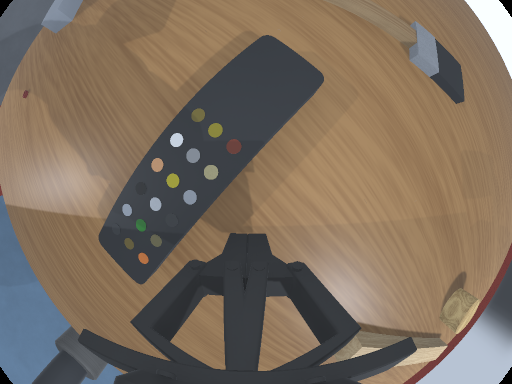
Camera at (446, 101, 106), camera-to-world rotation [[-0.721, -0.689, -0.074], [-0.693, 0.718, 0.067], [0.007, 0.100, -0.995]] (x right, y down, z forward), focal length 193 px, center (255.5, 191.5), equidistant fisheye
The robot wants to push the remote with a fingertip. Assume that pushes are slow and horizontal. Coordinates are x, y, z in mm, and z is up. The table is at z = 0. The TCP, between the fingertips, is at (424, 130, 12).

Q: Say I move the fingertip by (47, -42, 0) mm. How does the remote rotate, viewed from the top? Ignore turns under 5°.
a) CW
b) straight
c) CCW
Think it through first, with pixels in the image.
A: The push goes from (248, 243) to (237, 120).
In the image, it goes mostly up.
The center of mass is at (193, 162).
The push's line passes right of the center of mass.
Pushing up, right of the center of mass, turns it counterclockwise.
Answer: c
